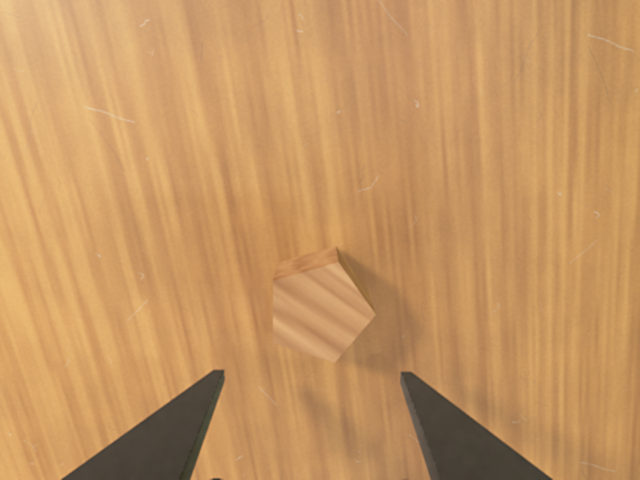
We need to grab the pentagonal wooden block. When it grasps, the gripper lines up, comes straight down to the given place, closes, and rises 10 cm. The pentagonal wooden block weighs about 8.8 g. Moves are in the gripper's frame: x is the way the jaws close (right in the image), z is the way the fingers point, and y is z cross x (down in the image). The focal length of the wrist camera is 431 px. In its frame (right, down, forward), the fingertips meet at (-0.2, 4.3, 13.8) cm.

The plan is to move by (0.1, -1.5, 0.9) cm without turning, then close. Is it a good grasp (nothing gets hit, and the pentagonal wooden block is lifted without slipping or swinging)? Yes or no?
Yes
